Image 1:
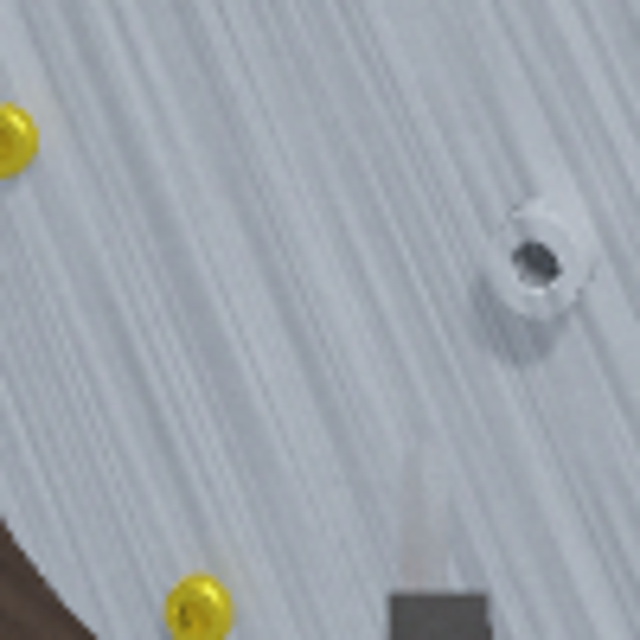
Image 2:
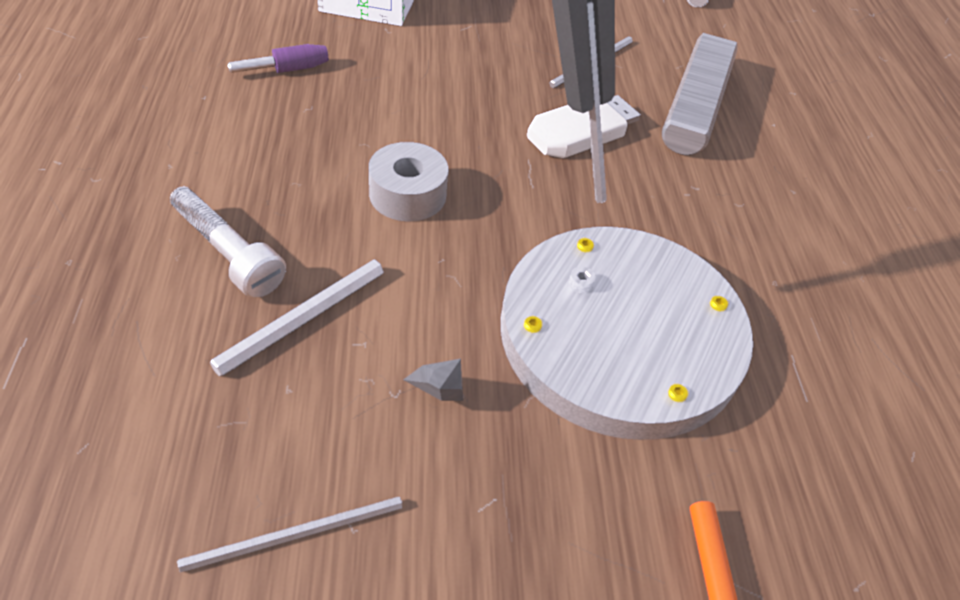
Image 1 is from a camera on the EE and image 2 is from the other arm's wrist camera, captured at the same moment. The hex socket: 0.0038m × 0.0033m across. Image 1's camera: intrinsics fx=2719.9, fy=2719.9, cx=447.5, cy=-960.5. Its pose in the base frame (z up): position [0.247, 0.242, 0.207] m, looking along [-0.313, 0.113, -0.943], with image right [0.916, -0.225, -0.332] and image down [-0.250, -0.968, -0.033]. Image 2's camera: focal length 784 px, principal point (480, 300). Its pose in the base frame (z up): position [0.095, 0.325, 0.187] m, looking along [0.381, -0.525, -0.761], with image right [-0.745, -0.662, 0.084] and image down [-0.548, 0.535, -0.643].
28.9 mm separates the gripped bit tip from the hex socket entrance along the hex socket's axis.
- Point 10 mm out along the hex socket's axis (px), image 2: (589, 252)
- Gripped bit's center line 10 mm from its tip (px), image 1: (424, 538)
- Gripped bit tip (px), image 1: (424, 465)
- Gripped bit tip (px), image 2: (601, 200)
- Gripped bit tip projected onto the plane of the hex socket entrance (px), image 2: (582, 270)
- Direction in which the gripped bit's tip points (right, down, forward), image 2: [0.15, 0.81, 0.56]
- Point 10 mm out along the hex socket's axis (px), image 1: (491, 322)

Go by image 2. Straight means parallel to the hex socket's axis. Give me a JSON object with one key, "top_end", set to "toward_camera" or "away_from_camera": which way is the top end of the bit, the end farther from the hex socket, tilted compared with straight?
{"top_end": "away_from_camera"}
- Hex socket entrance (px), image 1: (534, 266)
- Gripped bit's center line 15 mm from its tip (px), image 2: (597, 150)

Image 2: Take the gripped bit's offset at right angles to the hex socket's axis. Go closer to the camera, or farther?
Closer.
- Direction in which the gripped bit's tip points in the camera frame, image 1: [-0.01, 0.08, 1.00]

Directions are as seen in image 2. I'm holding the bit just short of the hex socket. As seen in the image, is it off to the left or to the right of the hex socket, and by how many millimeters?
To the left, 0.8 mm
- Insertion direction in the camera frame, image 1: [0.33, 0.03, 0.94]

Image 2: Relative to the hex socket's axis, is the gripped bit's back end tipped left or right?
Left

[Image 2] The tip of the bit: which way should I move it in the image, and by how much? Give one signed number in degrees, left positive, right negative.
17°
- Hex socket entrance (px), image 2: (583, 275)
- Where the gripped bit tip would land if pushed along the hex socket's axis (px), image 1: (557, 284)

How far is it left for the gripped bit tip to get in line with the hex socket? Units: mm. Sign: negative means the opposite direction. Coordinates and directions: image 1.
1.8

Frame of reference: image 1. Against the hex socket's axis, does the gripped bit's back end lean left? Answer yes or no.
No

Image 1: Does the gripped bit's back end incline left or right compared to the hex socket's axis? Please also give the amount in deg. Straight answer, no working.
20° right
